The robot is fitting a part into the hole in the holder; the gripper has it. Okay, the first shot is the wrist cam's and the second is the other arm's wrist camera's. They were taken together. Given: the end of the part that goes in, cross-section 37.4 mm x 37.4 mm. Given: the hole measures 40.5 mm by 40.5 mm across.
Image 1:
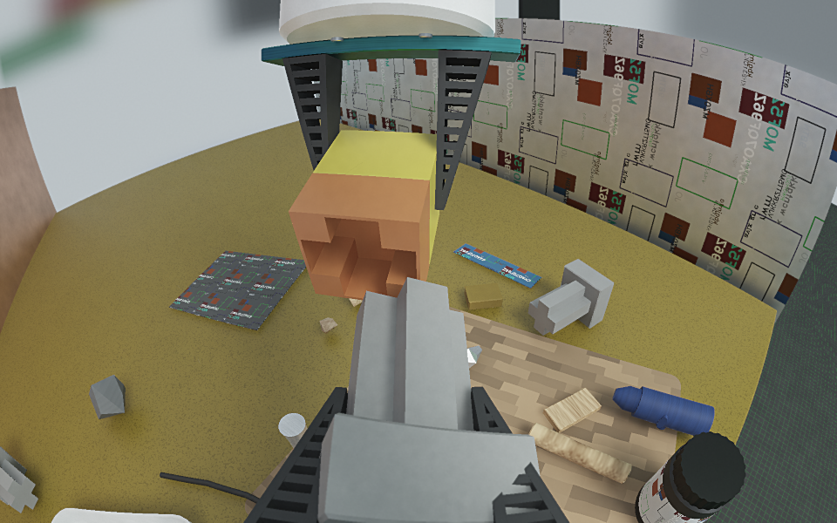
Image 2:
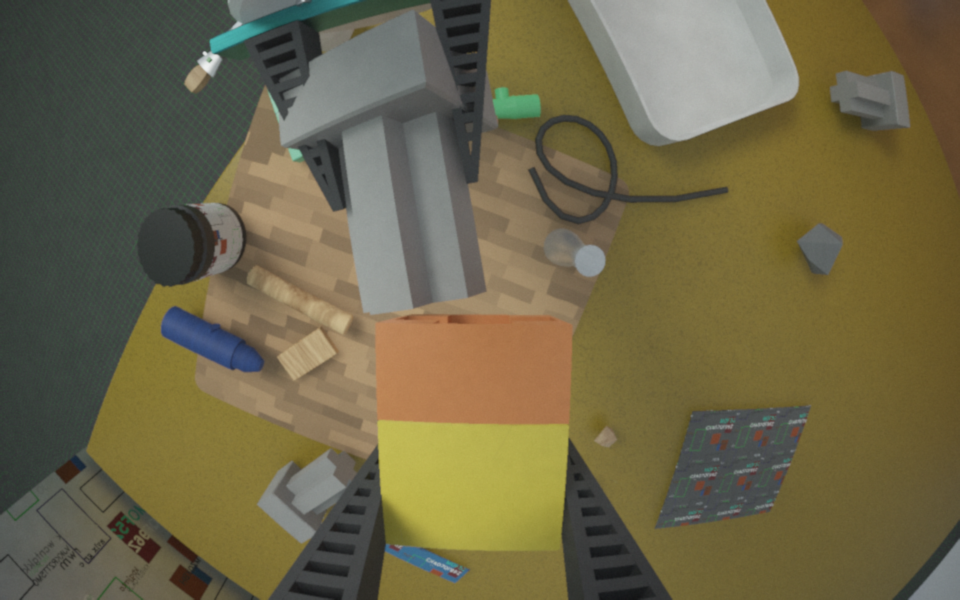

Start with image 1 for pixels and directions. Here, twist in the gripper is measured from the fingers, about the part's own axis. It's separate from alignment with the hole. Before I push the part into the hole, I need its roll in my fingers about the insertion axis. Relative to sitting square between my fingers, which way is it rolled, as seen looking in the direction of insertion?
Clockwise
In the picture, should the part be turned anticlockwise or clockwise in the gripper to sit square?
anticlockwise
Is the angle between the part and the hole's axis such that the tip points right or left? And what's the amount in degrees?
Left, 9 degrees
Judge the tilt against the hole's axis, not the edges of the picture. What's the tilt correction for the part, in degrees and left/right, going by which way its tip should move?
9° right
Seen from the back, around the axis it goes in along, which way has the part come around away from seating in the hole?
Clockwise
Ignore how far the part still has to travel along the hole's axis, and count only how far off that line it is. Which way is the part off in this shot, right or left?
It's off to the right.
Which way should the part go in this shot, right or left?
It should go left.
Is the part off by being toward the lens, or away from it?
Away from the lens, 16 mm.
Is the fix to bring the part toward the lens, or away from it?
Toward the lens, 16 mm.
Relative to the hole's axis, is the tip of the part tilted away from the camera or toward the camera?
Away
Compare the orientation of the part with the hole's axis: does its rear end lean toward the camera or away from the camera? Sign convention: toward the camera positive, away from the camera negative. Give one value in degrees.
6
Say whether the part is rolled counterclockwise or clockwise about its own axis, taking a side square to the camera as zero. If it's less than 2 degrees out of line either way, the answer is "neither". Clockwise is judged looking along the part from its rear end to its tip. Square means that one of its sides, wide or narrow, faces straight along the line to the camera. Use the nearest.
Clockwise
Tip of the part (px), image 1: (409, 314)
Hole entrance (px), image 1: (359, 263)
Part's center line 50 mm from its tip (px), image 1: (408, 441)
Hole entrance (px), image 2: (477, 318)
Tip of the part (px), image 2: (423, 302)
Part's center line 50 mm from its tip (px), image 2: (398, 149)
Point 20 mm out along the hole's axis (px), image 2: (477, 242)
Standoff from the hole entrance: 4 mm
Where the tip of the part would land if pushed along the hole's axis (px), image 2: (423, 313)
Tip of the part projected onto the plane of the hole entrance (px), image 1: (411, 306)
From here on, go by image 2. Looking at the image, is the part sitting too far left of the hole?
Yes
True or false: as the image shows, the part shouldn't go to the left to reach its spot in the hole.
True
